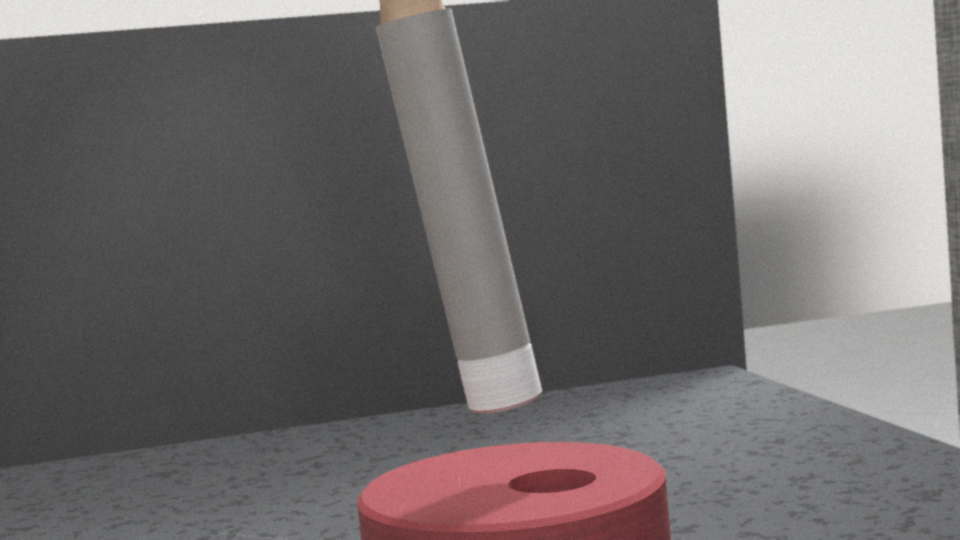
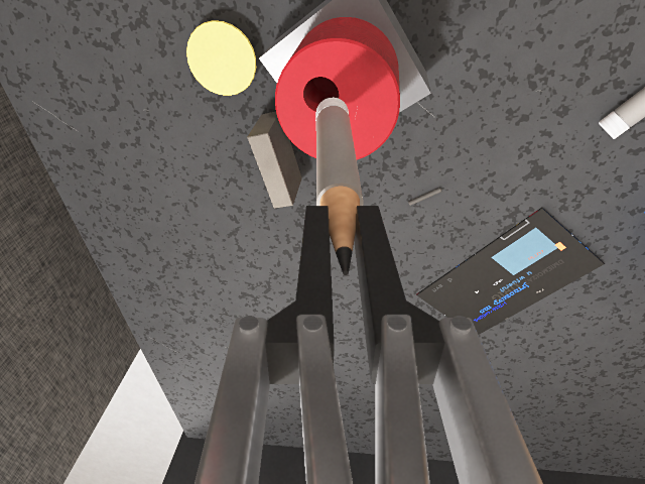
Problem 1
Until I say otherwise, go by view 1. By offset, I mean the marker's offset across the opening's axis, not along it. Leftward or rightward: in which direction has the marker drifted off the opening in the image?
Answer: Leftward

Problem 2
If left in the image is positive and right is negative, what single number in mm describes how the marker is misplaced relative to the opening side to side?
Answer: +9 mm

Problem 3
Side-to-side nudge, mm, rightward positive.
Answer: 9 mm

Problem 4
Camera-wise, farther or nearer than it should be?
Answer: Farther

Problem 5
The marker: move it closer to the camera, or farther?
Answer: Closer

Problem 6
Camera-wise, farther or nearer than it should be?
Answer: Farther

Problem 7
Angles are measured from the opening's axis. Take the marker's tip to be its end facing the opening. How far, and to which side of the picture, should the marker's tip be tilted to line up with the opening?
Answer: 8° to the left
